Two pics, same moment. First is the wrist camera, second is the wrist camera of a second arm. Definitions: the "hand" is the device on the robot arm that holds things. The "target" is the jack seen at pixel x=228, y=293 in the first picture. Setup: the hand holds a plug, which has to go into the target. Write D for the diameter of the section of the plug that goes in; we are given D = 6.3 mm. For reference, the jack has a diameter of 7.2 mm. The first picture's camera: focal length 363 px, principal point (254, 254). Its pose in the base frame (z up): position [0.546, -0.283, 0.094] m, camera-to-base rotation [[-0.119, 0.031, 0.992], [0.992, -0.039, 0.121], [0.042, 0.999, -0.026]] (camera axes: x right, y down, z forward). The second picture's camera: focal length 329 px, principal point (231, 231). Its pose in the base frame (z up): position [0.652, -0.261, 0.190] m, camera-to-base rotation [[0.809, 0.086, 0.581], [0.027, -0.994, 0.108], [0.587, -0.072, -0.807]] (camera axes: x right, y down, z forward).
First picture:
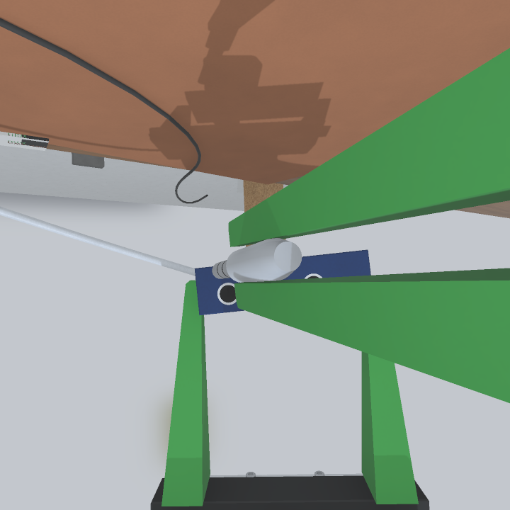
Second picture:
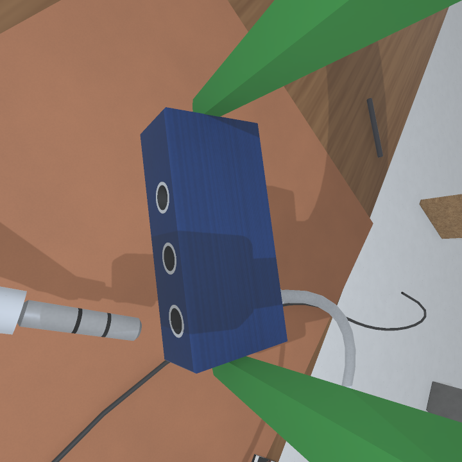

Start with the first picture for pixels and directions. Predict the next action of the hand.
Swing the plug's back end 20° left and 3° down in the image, pivoting on its tip. Move the plug 2.7 mm right and 9.4 mm down in the image. Then guide it straight in.
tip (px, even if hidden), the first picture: (219, 270)
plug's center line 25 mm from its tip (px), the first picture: (237, 266)
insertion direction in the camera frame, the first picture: [0.02, 0.04, 1.00]
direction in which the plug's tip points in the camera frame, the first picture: [-0.32, 0.09, 0.94]
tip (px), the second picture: (138, 329)
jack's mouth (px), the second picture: (176, 321)
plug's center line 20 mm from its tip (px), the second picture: (63, 318)
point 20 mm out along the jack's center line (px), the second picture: (100, 339)
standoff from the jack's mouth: 7.4 mm
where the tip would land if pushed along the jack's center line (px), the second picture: (162, 323)
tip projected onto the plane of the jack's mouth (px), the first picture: (221, 270)
